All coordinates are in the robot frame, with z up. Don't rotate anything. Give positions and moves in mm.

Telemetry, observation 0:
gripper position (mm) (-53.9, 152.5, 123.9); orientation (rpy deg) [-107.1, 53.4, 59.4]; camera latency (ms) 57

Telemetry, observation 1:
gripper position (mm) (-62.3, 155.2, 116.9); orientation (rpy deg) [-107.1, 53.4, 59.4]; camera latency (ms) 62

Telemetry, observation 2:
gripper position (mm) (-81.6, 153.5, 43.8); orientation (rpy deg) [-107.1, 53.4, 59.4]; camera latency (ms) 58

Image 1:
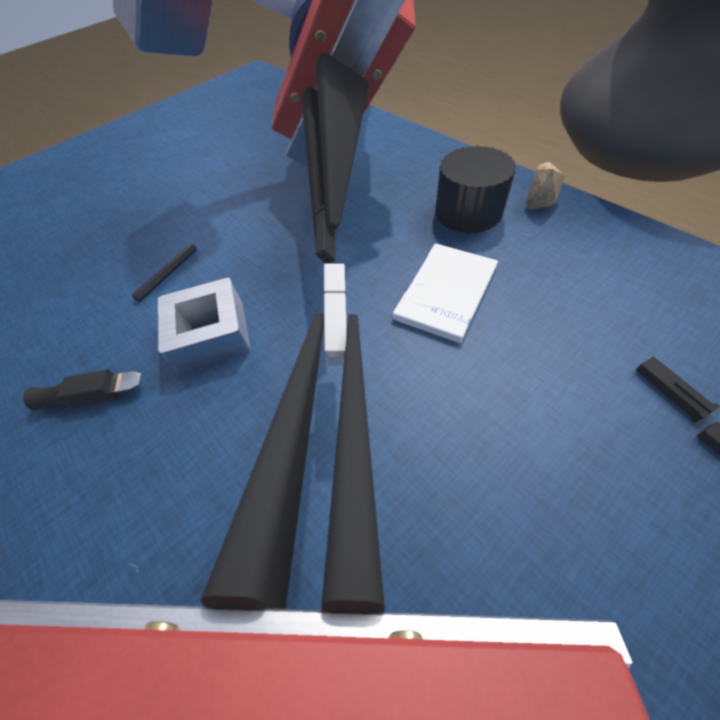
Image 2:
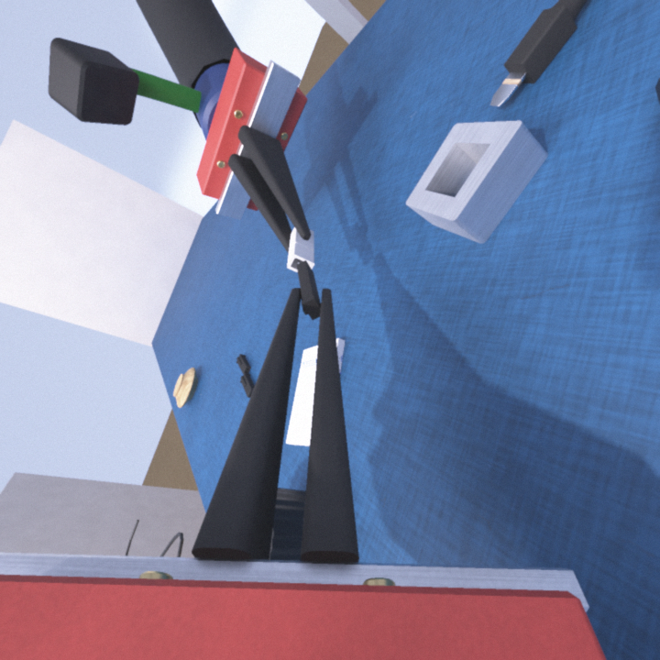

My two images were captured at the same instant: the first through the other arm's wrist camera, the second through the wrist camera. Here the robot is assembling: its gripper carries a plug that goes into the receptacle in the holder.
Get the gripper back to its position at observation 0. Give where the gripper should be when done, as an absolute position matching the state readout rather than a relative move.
(-53.9, 152.5, 123.9)

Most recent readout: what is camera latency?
58 ms
